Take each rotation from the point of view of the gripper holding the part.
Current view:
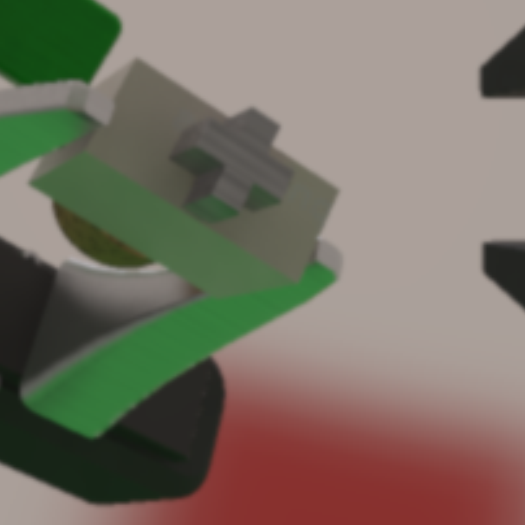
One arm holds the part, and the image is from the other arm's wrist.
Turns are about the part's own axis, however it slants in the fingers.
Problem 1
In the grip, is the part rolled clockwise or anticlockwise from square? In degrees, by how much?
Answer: 4.6° anticlockwise

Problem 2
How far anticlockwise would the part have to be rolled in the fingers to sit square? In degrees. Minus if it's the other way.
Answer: -4.6
